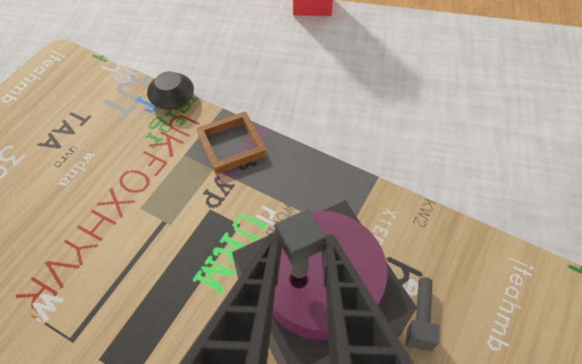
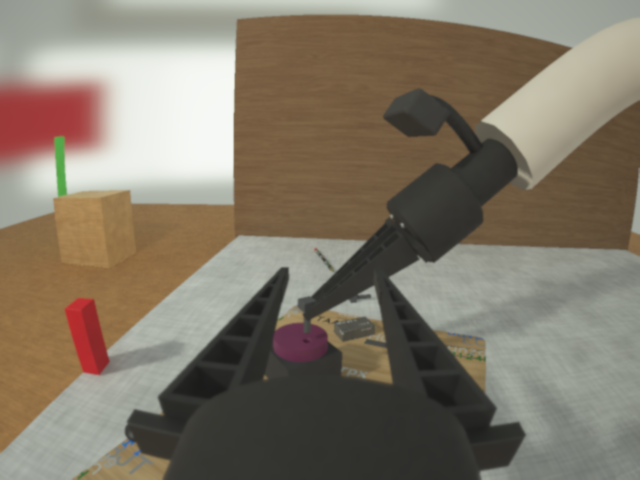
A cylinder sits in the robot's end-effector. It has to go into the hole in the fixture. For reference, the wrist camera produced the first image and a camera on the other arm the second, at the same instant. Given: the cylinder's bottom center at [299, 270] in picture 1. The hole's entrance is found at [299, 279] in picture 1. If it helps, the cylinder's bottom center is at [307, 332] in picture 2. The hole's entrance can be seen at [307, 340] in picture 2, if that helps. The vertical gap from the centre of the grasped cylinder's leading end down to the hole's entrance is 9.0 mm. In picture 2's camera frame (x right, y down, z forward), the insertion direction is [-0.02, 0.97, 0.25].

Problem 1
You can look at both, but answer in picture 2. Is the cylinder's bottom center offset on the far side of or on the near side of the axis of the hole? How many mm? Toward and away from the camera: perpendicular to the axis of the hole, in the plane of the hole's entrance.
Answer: 0.0 mm
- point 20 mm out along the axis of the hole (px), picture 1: [299, 258]
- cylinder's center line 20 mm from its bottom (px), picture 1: [299, 247]
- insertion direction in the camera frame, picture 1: [0.01, 0.54, 0.84]
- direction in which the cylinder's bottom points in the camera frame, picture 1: [0.01, 0.54, 0.84]
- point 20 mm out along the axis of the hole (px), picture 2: [307, 321]
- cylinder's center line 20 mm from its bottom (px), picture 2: [307, 312]
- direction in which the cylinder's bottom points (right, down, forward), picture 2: [-0.02, 0.97, 0.25]
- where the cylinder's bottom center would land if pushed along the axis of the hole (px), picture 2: [307, 340]
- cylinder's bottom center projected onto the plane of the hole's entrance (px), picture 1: [299, 279]
